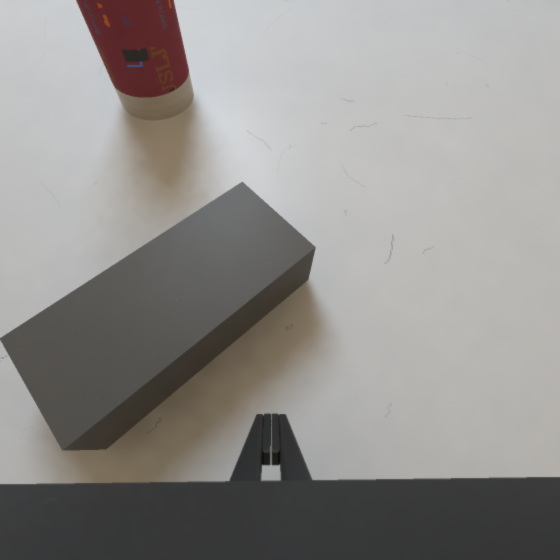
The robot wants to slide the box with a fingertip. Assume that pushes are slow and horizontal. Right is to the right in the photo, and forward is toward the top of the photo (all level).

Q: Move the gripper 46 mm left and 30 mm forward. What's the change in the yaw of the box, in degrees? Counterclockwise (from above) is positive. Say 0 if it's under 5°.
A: -21
